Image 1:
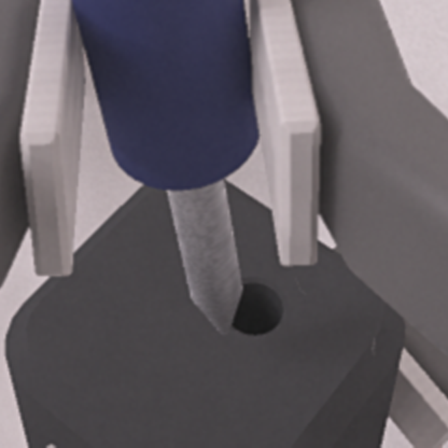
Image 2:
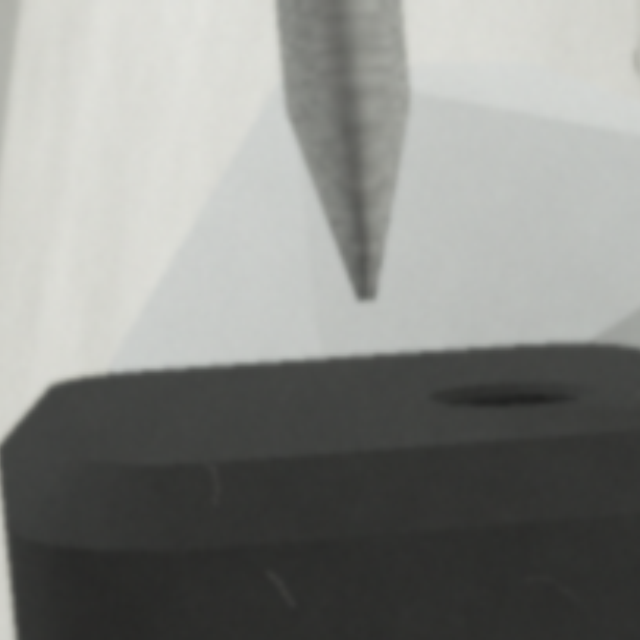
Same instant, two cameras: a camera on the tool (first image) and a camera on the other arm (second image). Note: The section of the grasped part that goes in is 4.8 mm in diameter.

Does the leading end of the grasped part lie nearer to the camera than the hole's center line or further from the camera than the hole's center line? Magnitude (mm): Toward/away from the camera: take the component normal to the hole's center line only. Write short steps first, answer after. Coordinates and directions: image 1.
Image 1: tip at [224, 332], hole at [254, 306]
Image 2: tip at [366, 301], hole at [511, 394]
Let g be the gap along the axis, d the offset away from image 1's camera, and s the offset to the right in image 1
s ≈ -2.8 mm
In image 1 it looks -2.5 mm out along the axis: 0.5 g + 0.87 d + 0.02 s = -2.5
In image 2 it looks 3.7 mm out along the axis: 0.99 g + 0.1 d - 0.08 s = 3.7
Solving: g = 4.0 mm, d = -5.1 mm
Answer: 5.1 mm nearer

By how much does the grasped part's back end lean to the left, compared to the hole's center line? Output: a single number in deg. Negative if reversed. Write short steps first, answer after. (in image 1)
Tip at [224, 332]
30 mm back along its center line: [183, 122]
If it were straight, that would be at [226, 138]
The difference has a component of 44.3 px to the left
At about 12.8 px/mm, that's 44.3 / 12.8 = 3.5 mm
Its back end leans asin(3.5 / 30) = 7° that way, so its tip points to the right
Answer: +7

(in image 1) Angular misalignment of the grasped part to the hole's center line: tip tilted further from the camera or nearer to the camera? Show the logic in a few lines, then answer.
If it were straight, the grasped part would be seen about 29° from end-on
It's seen about 33° from end-on
Its back end leans 33 - 29 = 4° further from the camera, so its tip points nearer to the camera
Answer: Nearer
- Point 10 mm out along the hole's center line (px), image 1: [256, 251]
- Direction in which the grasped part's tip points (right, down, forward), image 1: [0.14, 0.74, 0.66]
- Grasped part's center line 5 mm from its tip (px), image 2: [354, 166]
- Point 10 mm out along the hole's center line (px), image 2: [503, 131]
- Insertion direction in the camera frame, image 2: [0.04, 0.96, 0.29]
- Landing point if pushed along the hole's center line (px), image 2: [371, 407]
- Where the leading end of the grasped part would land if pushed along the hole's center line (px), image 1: [224, 353]

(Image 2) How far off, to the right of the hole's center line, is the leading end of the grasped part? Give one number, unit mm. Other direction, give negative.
-5.5

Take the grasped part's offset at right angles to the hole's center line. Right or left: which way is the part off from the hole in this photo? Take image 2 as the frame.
It's off to the left.

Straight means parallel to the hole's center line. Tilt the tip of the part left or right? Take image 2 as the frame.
Left

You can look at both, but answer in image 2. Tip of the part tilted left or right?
Right
